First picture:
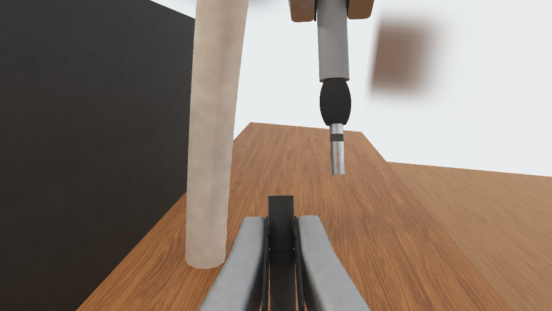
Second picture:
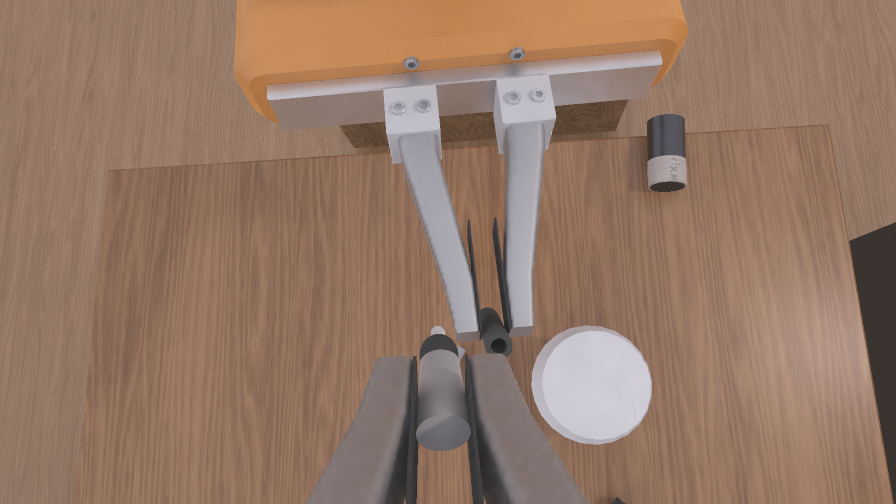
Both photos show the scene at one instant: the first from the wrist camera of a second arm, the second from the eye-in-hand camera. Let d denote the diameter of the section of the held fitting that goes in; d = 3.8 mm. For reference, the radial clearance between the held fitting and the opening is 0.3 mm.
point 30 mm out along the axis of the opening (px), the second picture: (513, 382)
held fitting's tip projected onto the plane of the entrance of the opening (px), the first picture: (338, 195)
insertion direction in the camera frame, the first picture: [0.02, 1.00, -0.07]
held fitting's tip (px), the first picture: (338, 174)
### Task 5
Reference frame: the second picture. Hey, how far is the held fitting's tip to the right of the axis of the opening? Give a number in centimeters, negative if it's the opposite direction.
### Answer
-1.7
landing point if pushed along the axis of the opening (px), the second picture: (437, 327)
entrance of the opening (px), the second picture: (499, 346)
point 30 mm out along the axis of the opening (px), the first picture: (278, 96)
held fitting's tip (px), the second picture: (437, 332)
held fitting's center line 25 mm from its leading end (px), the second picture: (439, 360)
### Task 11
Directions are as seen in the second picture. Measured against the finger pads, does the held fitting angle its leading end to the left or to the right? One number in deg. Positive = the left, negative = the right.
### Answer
1
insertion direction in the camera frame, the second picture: [-0.02, -0.11, 0.99]
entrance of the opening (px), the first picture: (280, 195)
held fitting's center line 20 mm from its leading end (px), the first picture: (335, 104)
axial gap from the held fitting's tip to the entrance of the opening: 0.6 cm
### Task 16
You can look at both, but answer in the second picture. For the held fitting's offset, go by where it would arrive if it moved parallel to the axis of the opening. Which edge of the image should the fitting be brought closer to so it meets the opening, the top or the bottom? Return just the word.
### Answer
bottom
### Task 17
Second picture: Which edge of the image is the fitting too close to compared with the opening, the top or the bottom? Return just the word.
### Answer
top
